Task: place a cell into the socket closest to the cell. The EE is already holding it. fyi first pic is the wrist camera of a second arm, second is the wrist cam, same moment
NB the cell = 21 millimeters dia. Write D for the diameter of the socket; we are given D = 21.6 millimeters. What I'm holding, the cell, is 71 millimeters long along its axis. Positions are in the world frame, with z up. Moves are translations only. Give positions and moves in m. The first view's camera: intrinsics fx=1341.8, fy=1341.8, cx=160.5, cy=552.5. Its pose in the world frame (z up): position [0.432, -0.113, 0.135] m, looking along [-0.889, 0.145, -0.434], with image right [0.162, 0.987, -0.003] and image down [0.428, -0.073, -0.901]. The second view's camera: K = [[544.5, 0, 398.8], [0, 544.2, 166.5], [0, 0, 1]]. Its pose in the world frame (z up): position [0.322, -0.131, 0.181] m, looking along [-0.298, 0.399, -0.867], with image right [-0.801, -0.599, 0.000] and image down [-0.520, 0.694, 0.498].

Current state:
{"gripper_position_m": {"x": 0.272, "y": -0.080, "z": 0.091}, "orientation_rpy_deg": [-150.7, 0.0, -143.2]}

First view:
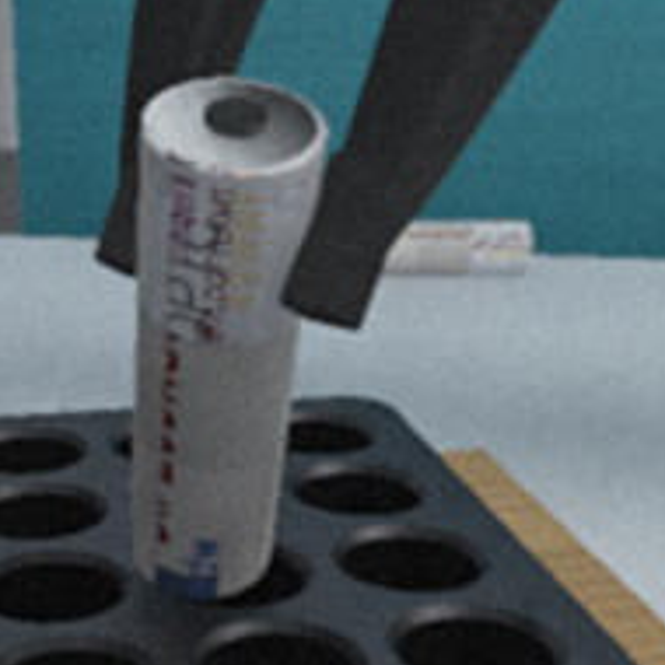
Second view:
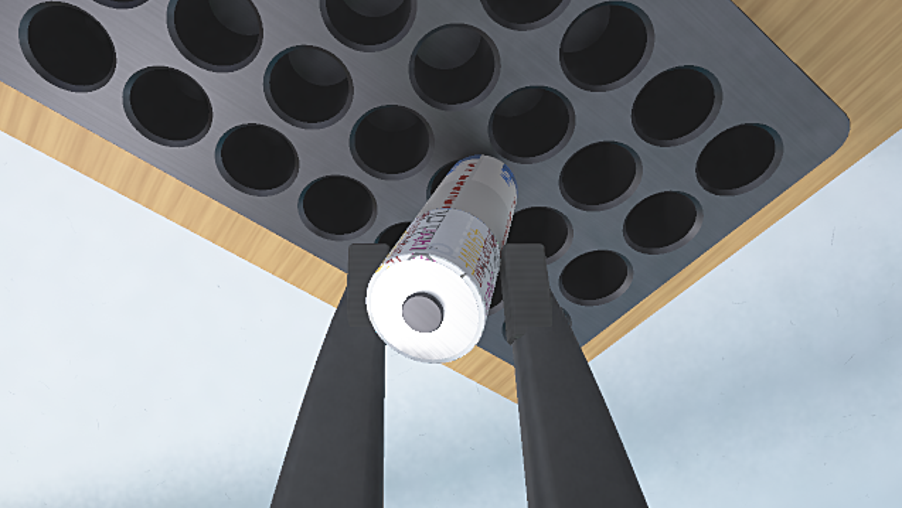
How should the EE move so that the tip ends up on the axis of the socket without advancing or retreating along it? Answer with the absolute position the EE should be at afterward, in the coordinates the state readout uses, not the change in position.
{"x": 0.272, "y": -0.075, "z": 0.091}

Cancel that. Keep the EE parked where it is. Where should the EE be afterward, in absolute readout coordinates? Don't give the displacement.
{"x": 0.272, "y": -0.080, "z": 0.091}
